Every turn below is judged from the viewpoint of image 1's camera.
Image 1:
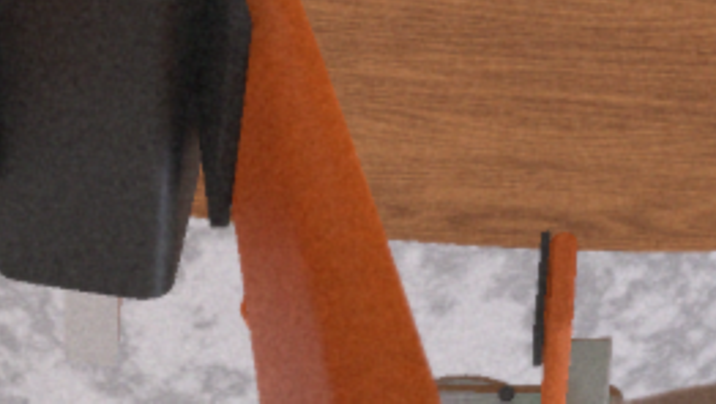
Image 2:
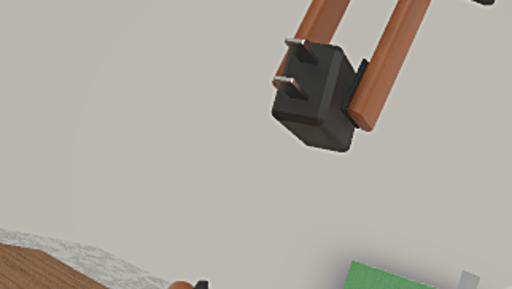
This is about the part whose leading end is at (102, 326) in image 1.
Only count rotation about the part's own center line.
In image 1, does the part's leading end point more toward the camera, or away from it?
Away

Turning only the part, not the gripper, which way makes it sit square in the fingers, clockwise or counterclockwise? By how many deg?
10.8 degrees counterclockwise

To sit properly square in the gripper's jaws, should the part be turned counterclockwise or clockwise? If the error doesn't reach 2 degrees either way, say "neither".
Counterclockwise
